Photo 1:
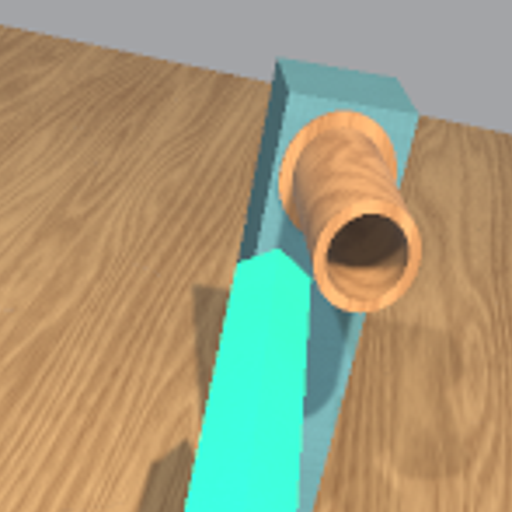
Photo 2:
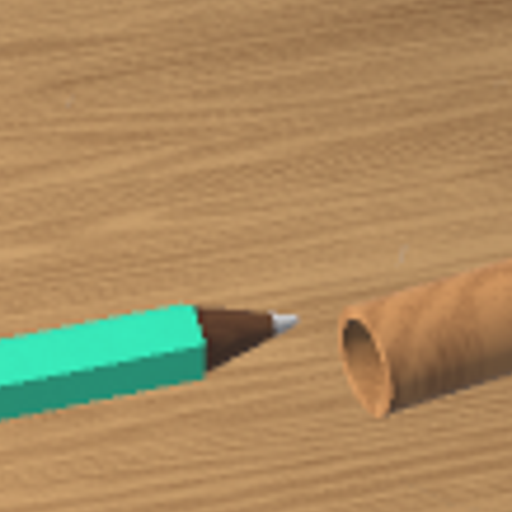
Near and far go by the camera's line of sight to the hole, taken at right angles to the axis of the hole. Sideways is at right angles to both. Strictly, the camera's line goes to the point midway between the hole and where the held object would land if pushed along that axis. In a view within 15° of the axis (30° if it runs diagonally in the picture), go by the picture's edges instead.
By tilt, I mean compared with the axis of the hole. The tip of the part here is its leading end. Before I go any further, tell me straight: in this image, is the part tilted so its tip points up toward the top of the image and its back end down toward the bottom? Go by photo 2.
No

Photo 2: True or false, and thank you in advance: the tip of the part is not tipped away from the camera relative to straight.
True

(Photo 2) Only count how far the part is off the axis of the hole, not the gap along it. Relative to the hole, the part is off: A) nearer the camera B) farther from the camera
B

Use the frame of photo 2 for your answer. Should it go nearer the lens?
Yes

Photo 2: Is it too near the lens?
No

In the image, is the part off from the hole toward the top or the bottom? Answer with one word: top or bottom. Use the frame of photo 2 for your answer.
top
